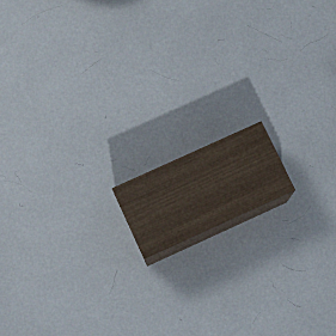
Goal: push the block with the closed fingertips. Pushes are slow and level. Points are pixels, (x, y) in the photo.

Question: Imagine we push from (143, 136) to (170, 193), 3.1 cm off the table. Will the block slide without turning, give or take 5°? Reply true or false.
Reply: false
